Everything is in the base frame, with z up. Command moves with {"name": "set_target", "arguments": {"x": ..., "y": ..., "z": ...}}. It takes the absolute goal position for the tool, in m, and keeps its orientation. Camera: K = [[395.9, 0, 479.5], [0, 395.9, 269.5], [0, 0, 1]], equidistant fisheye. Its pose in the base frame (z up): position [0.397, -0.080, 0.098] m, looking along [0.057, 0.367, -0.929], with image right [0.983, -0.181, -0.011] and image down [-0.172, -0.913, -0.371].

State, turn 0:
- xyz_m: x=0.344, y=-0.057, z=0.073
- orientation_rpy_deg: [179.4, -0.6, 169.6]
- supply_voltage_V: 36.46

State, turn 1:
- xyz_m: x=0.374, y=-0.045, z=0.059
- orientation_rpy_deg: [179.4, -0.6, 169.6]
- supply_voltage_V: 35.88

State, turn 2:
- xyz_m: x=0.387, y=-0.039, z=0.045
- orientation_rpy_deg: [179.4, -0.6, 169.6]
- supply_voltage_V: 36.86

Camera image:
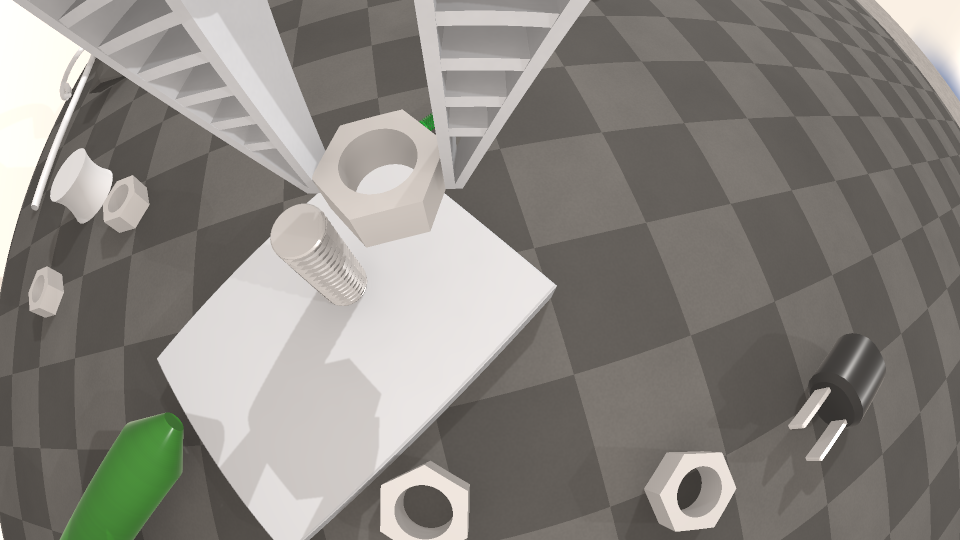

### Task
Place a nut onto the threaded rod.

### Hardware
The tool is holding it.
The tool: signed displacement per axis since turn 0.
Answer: x=0.043, y=0.018, z=-0.028

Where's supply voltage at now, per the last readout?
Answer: 36.86 V
